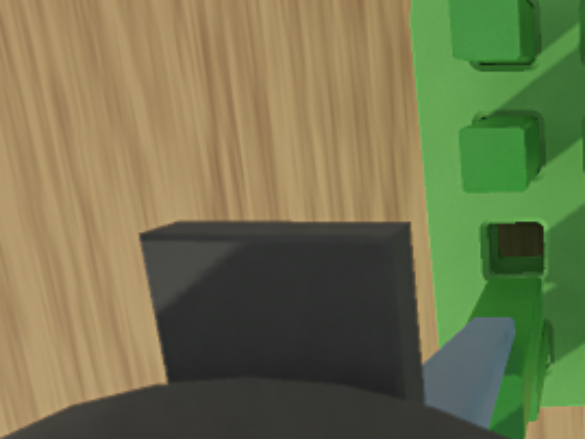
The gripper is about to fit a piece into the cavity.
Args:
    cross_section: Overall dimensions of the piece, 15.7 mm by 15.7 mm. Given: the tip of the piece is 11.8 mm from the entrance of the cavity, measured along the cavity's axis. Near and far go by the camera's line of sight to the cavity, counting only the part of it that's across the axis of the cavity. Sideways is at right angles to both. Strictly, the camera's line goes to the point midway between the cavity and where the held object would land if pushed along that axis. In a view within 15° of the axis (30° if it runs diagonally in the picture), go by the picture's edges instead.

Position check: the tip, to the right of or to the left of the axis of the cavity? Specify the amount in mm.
right, 5.6 mm
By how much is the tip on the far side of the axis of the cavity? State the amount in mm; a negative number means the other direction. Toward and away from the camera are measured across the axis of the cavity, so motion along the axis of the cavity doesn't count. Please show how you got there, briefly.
Tip at [515, 303], cavity at [515, 251]
Gap along the axis ≈ 11.8 mm
Pushed straight in, it lands at [519, 291]
Its miss has a component of 35.7 px further from the camera
Scale that way ≈ 3.15 px/mm
Offset = 35.7 / 3.15 = 11.3 mm
Final answer: +11.3
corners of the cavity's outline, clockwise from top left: [484, 223], [542, 222], [545, 278], [488, 279]
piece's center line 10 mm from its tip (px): [512, 314]
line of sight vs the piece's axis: 18°
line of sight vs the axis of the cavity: 16°
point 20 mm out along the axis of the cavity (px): [506, 270]
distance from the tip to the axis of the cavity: 12.7 mm
